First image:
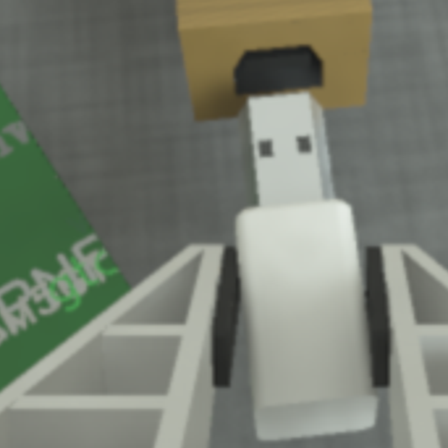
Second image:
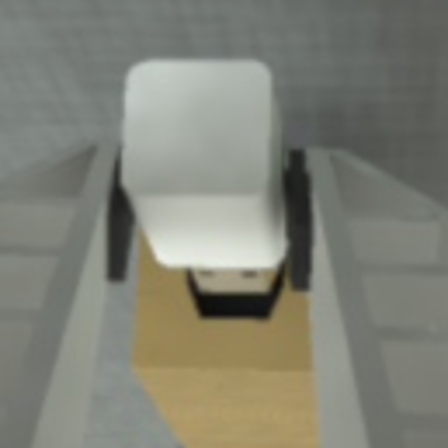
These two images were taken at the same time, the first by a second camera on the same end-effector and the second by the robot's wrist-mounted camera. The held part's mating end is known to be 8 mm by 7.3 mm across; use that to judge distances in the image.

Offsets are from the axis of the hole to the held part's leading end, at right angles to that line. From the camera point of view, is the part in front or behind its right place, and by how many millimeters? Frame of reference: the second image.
Behind, 0.8 mm
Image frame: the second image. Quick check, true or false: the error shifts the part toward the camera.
False
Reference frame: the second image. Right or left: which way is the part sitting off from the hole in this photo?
right
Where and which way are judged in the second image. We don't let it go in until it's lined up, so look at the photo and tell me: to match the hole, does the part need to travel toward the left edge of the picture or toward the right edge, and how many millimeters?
Toward the left edge, 0.6 mm
